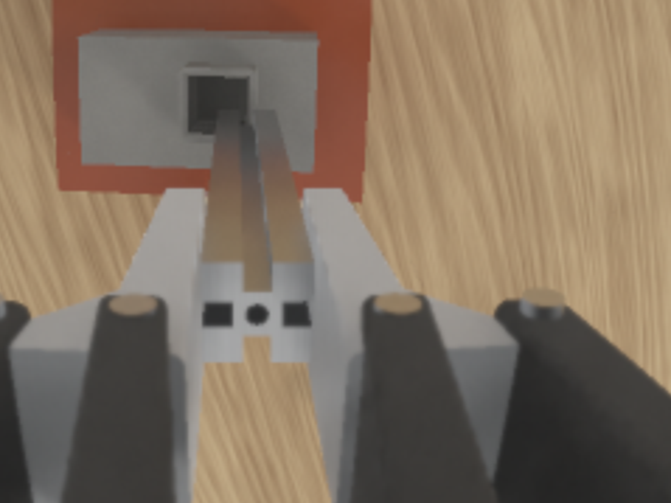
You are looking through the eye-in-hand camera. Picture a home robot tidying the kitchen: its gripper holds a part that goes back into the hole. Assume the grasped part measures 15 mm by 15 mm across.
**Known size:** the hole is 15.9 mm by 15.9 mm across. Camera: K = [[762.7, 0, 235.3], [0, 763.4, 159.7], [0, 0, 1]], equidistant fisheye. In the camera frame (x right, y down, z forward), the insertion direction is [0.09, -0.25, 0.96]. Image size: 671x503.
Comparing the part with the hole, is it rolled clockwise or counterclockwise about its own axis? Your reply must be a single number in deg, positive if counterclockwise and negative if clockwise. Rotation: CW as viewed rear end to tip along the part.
1

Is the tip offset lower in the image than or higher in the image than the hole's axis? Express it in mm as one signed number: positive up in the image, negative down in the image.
-7.5

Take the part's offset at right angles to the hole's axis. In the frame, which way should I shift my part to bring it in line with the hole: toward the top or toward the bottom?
top

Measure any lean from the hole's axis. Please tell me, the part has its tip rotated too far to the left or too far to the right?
Too far to the left.

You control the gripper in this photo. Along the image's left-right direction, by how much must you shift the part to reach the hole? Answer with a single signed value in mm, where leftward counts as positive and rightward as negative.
+8.3 mm

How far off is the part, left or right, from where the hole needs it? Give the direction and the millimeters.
8.3 mm right

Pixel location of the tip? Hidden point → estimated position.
[246, 136]

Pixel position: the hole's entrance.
[216, 106]

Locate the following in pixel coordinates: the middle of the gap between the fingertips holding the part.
[253, 255]

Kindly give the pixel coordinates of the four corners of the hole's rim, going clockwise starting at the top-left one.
[187, 76], [246, 77], [245, 136], [187, 134]

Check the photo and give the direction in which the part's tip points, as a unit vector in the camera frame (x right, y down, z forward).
[0.00, -0.26, 0.97]

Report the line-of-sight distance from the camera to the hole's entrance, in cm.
20.3 cm

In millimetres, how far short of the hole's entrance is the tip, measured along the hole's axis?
Hard to tell from nearly end-on: roughly 0 to 9 mm. A look from the side would settle it.

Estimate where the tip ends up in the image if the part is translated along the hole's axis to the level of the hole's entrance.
[247, 134]

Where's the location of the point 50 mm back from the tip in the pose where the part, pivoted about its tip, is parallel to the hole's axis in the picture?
[226, 192]
